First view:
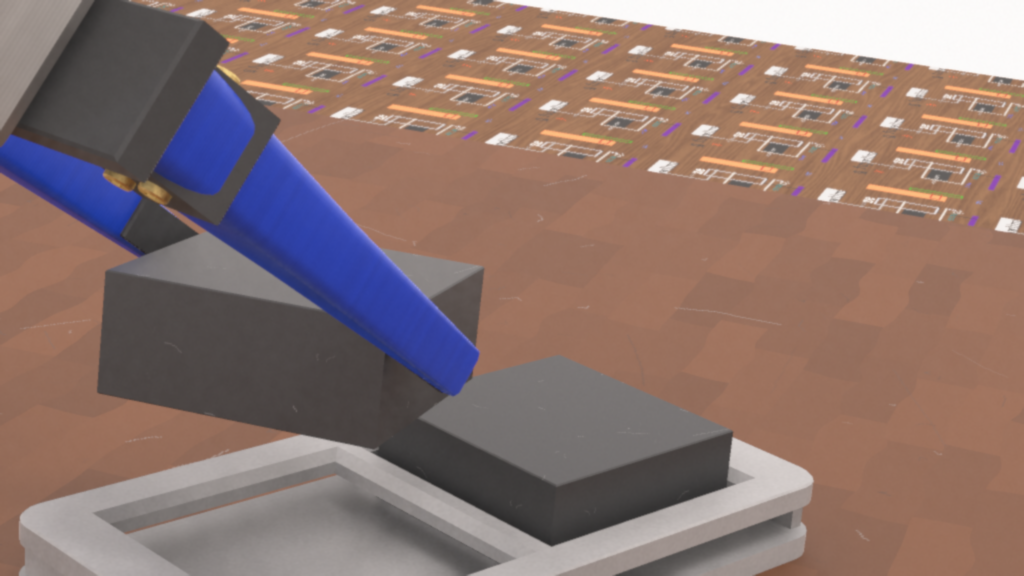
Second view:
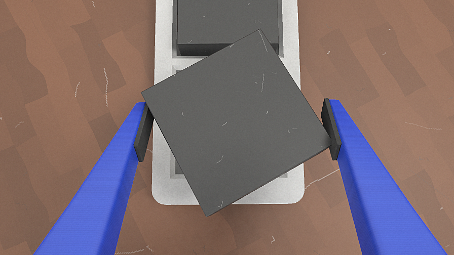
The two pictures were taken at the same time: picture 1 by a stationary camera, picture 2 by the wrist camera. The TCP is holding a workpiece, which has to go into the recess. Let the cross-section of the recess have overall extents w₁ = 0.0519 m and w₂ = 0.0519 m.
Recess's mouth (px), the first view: (314, 532)
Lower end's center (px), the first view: (292, 386)
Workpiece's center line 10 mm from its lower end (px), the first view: (297, 329)
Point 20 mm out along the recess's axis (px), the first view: (320, 427)
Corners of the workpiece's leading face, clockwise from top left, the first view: (96, 393), (222, 331), (472, 380), (375, 450)
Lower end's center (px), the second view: (235, 130)
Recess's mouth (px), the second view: (228, 120)
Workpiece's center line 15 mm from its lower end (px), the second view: (235, 121)
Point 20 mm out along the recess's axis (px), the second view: (228, 112)
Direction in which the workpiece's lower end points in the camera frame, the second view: [0.04, 0.22, 0.97]
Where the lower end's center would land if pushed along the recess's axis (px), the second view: (233, 138)
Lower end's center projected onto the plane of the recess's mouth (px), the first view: (283, 549)
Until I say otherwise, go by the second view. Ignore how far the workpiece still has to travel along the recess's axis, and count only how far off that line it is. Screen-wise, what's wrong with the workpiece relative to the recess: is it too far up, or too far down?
It's too far down on the screen.
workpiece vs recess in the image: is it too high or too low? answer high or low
low
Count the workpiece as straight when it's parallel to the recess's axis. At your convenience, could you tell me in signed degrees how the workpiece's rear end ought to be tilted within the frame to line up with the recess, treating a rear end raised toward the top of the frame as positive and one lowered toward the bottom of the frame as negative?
-5°
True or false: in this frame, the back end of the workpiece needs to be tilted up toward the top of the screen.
False
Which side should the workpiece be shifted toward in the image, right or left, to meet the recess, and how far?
Left, 2.6 mm
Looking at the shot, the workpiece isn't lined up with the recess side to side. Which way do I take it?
Left
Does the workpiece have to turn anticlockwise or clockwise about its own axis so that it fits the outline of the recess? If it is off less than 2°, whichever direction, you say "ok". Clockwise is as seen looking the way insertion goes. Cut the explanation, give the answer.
Clockwise
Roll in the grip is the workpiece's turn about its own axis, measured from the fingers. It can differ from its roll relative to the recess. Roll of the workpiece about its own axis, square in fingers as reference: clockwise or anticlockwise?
Anticlockwise
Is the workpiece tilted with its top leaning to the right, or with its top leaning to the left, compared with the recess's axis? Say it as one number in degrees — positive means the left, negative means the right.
3
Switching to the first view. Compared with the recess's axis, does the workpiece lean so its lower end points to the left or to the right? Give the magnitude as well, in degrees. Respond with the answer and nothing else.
2° left
